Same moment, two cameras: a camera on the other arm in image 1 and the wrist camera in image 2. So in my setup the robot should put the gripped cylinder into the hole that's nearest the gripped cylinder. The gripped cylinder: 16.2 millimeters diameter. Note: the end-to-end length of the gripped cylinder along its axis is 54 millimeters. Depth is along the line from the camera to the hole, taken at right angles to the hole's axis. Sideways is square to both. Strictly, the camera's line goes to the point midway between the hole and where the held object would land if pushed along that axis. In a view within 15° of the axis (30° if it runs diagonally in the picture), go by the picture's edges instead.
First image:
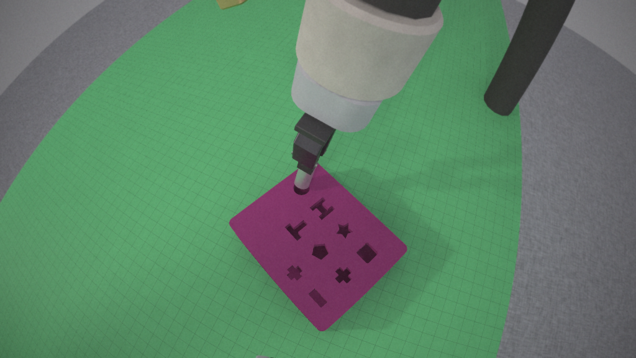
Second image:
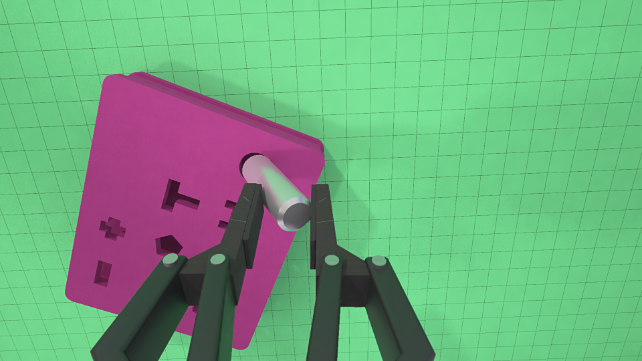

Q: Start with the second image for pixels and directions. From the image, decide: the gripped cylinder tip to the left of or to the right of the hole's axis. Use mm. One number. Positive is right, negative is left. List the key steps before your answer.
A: Tip at (256, 168), hole at (255, 168)
Gap along the axis ≈ 3.0 mm
Pushed straight in, it lands at (257, 166)
Its miss has a component of 0.7 px right
Scale that way ≈ 1.88 px/mm
Offset = 0.7 / 1.88 = 0.4 mm
Final answer: 0.4
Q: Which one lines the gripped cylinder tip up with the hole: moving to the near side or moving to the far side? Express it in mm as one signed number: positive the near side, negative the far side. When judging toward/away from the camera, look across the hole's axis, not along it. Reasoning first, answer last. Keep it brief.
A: The second image: tip at (256, 168), hole at (255, 168)
The first image: tip at (301, 185), hole at (301, 187)
Let g be the gap along the axis, d the offset away from the second image's camera, and s the offset to the right in the second image
s ≈ 0.4 mm
In the second image it looks -0.3 mm out along the axis: 0.35 g + 0.94 d = -0.3
In the first image it looks 2.7 mm out along the axis: 0.49 g - 0.77 d + 0.42 s = 2.7
Solving: g = 2.9 mm, d = -1.4 mm
Final answer: -1.4
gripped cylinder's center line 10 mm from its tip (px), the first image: (303, 178)
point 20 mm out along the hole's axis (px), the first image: (300, 178)
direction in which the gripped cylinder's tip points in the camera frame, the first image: [-0.29, 0.76, 0.58]
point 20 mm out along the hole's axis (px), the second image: (248, 180)
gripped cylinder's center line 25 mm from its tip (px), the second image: (272, 187)
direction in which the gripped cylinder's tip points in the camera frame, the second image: [-0.45, -0.39, 0.80]
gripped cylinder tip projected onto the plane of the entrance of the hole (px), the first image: (301, 186)
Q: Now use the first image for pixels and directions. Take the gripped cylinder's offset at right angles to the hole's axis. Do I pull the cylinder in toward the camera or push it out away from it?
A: Pull it in toward the camera, 1.4 mm.
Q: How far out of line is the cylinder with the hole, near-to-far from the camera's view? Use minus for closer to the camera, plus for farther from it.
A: +1.4 mm
